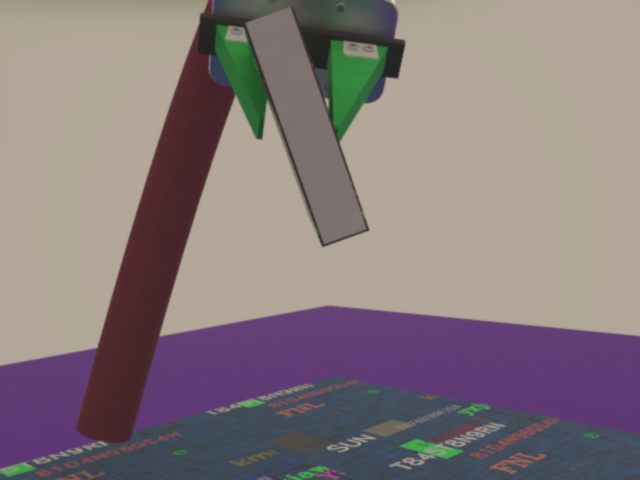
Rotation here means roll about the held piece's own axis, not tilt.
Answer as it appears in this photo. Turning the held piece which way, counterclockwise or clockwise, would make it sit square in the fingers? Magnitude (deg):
26° clockwise
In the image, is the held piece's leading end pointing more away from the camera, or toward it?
toward
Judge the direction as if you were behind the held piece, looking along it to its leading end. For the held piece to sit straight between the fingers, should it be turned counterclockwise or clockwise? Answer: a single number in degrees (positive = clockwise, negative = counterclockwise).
-26
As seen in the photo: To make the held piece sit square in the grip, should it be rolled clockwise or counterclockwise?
clockwise
